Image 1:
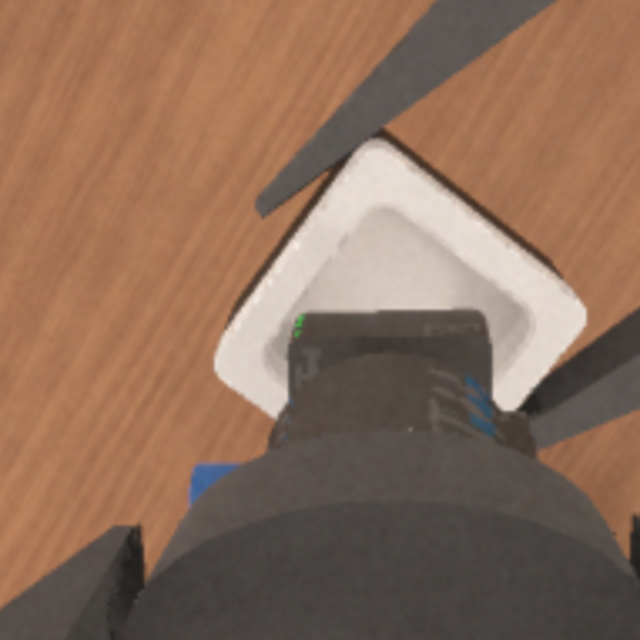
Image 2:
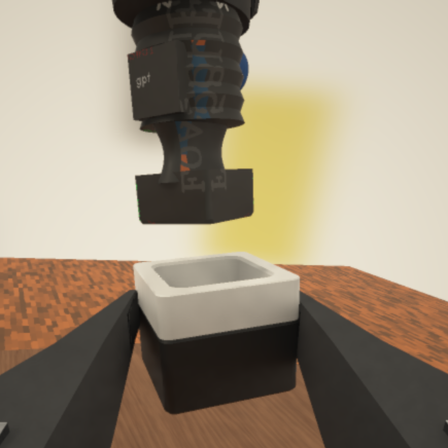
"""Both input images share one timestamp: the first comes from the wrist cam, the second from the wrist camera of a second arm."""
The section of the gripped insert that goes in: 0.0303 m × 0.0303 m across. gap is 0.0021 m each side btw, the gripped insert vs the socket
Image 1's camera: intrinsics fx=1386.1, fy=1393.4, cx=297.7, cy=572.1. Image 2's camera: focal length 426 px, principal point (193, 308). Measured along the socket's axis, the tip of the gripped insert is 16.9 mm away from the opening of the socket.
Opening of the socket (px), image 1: (398, 342)
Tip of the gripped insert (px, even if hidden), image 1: (390, 400)
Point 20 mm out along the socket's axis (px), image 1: (402, 373)
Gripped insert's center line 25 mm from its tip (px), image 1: (390, 455)
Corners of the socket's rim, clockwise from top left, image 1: (380, 196), (541, 321), (414, 476), (257, 361)
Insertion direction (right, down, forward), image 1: [0.03, -0.40, 0.92]
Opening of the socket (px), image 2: (209, 269)
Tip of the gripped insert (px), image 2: (197, 220)
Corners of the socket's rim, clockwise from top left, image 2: (151, 264), (236, 255), (276, 275), (173, 288)
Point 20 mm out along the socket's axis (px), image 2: (207, 212)
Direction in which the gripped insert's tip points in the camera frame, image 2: [0.06, 0.96, 0.28]
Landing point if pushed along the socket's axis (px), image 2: (199, 267)
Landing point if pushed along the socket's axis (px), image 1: (387, 372)
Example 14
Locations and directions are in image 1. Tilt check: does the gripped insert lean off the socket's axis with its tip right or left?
Right
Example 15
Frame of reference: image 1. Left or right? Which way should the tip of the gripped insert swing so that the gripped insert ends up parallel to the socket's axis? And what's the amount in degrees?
2° left
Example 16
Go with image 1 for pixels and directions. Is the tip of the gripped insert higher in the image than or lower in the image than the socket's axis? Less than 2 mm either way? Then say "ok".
Lower
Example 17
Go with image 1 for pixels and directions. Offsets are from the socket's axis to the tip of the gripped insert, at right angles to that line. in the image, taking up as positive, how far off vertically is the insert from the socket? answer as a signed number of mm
-5.3 mm
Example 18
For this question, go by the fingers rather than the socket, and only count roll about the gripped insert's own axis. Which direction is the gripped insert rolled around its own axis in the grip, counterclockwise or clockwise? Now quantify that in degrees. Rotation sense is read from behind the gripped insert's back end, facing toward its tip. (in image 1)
0°
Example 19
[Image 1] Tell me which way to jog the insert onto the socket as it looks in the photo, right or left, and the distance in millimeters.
Right, 1.7 millimeters
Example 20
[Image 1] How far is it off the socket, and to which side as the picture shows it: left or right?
1.7 mm to the left
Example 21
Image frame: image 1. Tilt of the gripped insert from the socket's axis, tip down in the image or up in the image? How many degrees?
2° up
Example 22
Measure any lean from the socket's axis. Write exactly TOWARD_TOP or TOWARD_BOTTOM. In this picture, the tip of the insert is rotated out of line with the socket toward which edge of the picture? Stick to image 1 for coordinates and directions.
TOWARD_TOP
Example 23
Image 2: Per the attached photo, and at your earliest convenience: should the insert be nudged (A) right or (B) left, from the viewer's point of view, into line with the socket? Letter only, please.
A
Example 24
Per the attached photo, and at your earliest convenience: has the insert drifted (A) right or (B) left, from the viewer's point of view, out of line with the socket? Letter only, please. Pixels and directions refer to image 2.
B
